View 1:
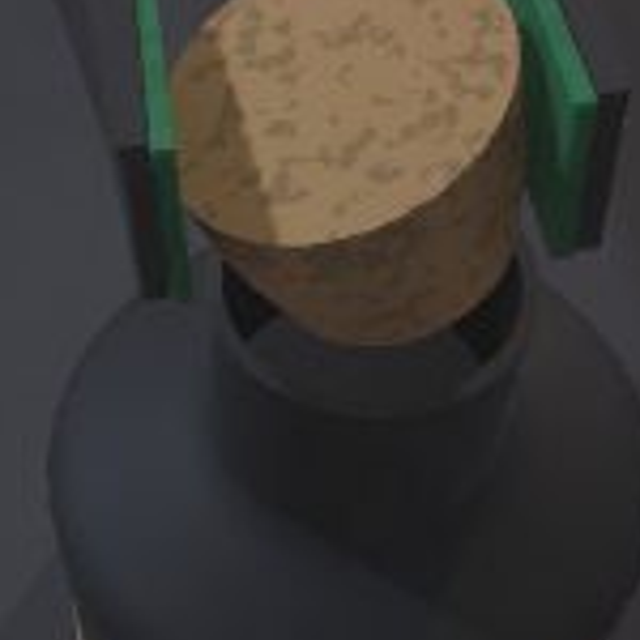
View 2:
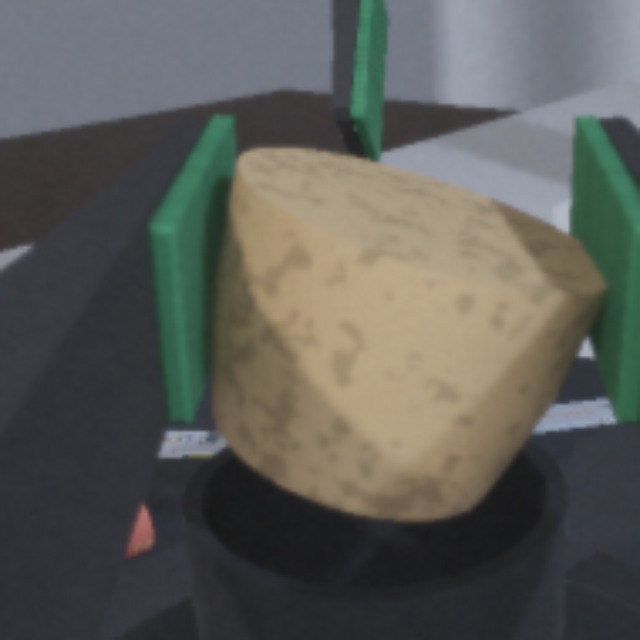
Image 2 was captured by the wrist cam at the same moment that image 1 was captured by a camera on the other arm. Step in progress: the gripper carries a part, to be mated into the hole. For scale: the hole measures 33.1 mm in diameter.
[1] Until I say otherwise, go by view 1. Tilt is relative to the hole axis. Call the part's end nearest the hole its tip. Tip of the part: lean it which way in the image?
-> Left

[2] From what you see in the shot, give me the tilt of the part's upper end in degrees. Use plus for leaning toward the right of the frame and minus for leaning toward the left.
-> -18°

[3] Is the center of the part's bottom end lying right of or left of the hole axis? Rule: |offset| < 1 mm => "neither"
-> right

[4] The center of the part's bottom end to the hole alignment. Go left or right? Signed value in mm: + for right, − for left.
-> -1.7

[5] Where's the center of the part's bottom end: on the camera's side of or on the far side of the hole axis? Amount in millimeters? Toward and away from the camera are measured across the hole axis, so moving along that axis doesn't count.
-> far side, 0.9 mm

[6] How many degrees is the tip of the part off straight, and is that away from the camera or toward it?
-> 6°, away from the camera

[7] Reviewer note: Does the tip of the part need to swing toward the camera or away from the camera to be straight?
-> The tip needs to swing 6° toward the camera.

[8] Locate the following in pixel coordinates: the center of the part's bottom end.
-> [392, 237]

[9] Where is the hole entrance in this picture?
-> [371, 278]

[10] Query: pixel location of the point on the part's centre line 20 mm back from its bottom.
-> [340, 112]

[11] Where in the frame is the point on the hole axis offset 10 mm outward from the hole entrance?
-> [378, 215]

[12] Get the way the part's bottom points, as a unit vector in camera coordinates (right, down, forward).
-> [0.32, 0.40, 0.86]

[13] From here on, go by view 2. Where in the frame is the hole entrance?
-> [374, 490]

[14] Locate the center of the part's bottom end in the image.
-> [351, 440]

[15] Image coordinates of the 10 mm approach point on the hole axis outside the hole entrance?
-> [369, 400]

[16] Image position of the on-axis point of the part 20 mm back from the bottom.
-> [415, 250]

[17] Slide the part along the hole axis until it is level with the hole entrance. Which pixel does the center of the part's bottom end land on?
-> [354, 493]

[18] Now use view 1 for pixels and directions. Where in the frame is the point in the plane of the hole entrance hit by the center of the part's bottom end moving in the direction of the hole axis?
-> [387, 273]

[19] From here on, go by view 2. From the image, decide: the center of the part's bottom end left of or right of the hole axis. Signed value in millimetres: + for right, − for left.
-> -1.9

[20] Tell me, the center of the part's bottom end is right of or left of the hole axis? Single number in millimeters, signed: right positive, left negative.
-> -1.9
